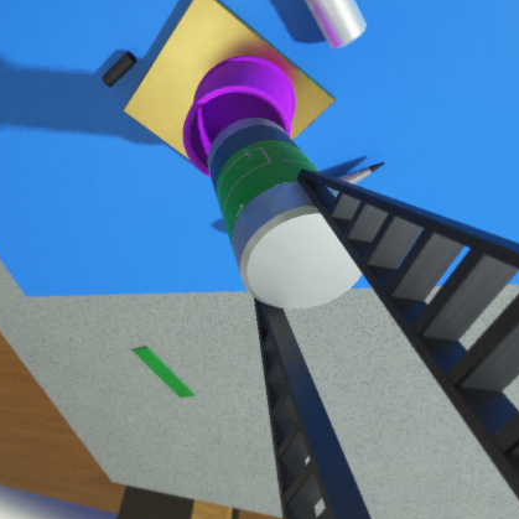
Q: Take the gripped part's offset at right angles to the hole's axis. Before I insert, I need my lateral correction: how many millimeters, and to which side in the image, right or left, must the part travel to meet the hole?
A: 9.7 mm, left
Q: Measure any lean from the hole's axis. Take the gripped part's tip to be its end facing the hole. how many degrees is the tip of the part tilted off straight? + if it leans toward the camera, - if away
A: -9°
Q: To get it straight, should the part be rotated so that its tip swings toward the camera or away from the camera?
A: Toward the camera
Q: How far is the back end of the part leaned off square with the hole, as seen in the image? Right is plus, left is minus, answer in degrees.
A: 15°
